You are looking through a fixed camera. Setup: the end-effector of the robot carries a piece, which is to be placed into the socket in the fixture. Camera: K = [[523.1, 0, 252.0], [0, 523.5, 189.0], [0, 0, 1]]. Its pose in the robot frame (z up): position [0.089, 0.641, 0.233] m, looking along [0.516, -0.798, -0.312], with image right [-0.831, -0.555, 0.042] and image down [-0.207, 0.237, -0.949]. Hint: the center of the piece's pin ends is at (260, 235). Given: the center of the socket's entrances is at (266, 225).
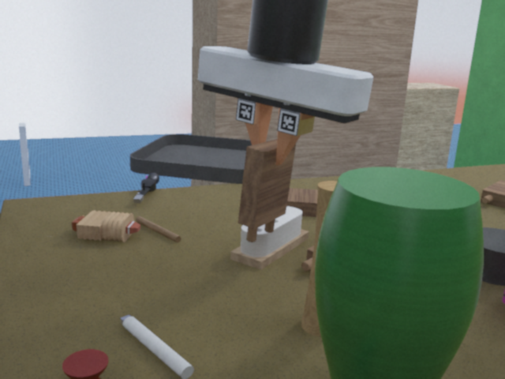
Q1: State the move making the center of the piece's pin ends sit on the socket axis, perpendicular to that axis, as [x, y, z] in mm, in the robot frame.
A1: [11.7, -27.7, 0.0]

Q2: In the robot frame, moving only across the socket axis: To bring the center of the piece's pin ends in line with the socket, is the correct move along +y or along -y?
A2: -y
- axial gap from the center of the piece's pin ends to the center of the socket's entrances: 3 mm

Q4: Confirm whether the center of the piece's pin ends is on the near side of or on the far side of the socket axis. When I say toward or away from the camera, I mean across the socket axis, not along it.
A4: near side
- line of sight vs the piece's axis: 66 degrees
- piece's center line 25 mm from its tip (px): (263, 207)

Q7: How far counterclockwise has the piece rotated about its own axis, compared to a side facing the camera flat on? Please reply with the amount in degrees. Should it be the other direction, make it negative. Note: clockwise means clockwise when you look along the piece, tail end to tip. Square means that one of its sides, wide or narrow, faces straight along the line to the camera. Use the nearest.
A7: -30

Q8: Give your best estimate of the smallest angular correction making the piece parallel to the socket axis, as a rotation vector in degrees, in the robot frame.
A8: [-1, 4, 0]
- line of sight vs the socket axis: 68 degrees
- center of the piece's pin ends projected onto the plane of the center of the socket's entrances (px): (260, 238)

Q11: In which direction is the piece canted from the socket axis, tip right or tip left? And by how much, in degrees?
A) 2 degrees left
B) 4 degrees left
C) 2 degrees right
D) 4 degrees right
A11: B
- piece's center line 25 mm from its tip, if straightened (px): (261, 207)

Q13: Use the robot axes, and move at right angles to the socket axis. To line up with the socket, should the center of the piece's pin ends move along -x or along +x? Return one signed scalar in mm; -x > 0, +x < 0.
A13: -12
